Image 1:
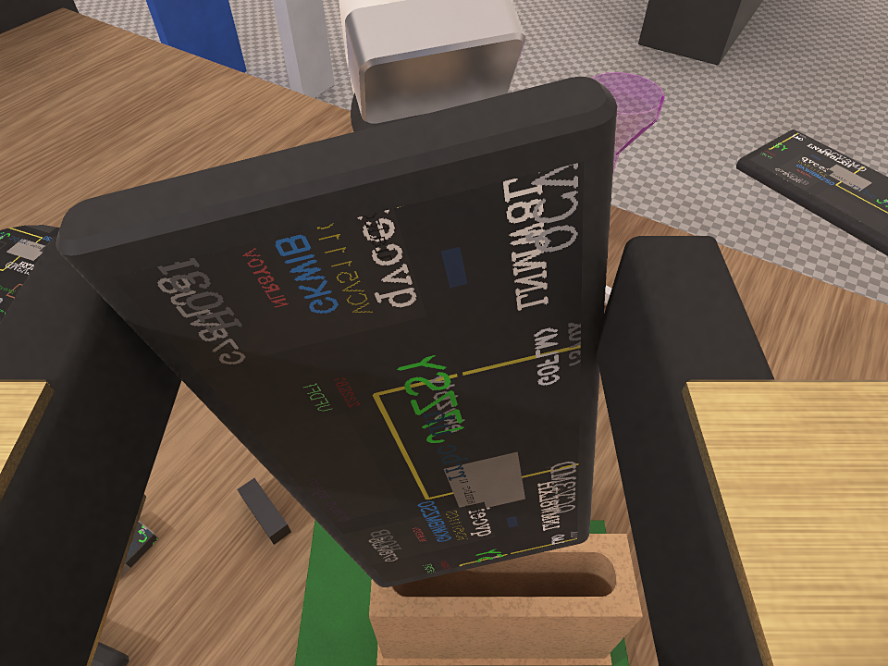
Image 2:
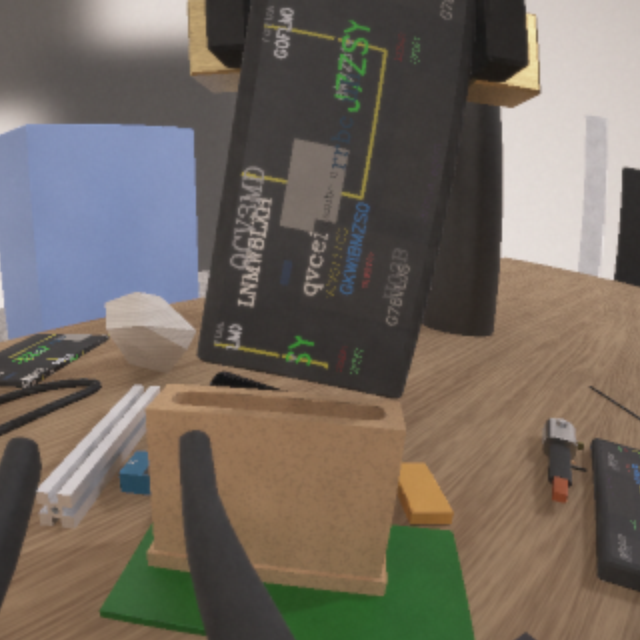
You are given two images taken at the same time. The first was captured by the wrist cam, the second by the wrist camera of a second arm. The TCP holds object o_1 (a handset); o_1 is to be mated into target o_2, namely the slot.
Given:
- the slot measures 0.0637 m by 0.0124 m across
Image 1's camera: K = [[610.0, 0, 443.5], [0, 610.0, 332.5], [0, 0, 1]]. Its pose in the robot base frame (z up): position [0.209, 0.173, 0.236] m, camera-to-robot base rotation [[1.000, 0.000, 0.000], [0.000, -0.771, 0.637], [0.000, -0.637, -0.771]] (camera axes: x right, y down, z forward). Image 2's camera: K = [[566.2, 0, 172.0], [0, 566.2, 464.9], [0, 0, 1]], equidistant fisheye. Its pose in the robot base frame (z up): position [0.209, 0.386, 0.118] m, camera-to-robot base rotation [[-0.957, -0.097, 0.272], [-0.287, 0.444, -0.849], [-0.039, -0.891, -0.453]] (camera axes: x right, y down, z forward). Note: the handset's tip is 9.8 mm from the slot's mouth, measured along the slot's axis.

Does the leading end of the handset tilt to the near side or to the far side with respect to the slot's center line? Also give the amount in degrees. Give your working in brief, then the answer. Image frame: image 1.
Leading end at [480, 550]
50 mm back along its center line: [452, 477]
If it were straight, that would be at [491, 465]
The difference has a component of 18.2 px to the near side
At about 4.35 px/mm, that's 18.2 / 4.35 = 4.2 mm
Its back end leans asin(4.2 / 50) = 5° that way, so its leading end points to the far side
So: Far side, 5 degrees
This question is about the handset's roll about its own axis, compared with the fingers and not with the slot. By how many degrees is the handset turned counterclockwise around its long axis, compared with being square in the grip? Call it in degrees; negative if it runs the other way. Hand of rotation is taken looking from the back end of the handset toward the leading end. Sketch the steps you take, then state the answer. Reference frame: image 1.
Across its leading end, its midline runs from [378, 573] to [583, 527]
Square in the fingers, that would run from [378, 556] to [587, 545]
So it's rolled about 10° counterclockwise
So: 10
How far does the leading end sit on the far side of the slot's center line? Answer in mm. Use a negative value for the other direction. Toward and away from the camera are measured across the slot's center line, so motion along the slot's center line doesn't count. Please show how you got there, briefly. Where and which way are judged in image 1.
Image 1: leading end at [480, 550], slot at [503, 573]
Image 2: leading end at [300, 376], slot at [277, 403]
Let g be the gap along the axis, d the offset away from image 1's camera, and s the offset to the right in image 1
s ≈ -7.2 mm
In image 1 it looks 4.0 mm out along the axis: 0.32 g + 0.95 d + 0.06 s = 4.0
In image 2 it looks 7.9 mm out along the axis: 0.94 g - 0.33 d + 0.11 s = 7.9
Solving: g = 9.7 mm, d = 1.4 mm
So: 1.4
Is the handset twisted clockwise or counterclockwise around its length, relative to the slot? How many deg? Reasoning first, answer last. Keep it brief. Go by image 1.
Across its leading end, its midline runs from [378, 573] to [583, 527]
Matched to the slot, that would run from [378, 556] to [587, 544]
So it's rolled about 9° counterclockwise
So: Counterclockwise, 9 degrees
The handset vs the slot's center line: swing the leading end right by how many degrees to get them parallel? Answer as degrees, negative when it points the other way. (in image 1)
-9
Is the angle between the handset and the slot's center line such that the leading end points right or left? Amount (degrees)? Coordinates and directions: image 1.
Right, 9 degrees
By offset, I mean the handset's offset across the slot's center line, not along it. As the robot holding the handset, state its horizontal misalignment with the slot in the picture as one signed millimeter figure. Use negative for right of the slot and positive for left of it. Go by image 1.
+7.2 mm
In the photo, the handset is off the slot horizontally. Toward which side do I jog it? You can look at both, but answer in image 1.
The right side
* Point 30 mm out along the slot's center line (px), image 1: [512, 532]
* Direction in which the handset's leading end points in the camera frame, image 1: [0.17, 0.59, 0.79]
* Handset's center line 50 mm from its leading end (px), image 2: [336, 200]
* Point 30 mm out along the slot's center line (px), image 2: [280, 303]
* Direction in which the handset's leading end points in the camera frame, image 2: [-0.14, 0.88, 0.45]
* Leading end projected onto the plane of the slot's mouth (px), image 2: [299, 409]
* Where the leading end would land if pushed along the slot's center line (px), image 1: [479, 563]
